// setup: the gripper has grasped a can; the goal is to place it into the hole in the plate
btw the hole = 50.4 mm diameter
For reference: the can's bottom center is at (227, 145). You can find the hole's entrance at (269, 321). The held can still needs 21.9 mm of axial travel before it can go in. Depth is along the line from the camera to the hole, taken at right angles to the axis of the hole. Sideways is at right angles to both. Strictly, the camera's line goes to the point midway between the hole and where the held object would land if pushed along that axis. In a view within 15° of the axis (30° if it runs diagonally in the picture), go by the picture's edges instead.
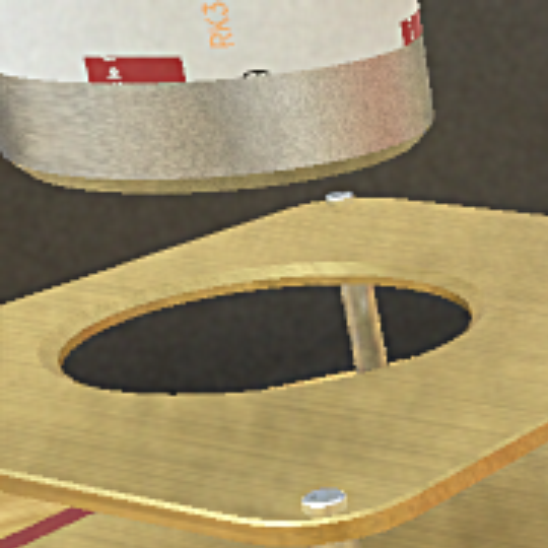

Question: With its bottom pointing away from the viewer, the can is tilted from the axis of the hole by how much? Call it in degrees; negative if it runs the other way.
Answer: 1
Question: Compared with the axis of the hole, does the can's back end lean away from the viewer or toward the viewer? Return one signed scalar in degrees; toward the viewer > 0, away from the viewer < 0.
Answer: 1
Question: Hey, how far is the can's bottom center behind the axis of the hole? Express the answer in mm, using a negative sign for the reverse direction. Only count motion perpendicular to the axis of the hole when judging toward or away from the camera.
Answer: 0
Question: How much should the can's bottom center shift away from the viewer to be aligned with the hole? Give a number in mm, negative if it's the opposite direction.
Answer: 0
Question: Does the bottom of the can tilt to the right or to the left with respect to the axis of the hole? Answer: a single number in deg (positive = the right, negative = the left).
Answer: -1
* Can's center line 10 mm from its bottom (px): (209, 58)
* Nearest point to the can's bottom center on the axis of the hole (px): (230, 144)
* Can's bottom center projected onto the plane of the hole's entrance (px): (265, 322)
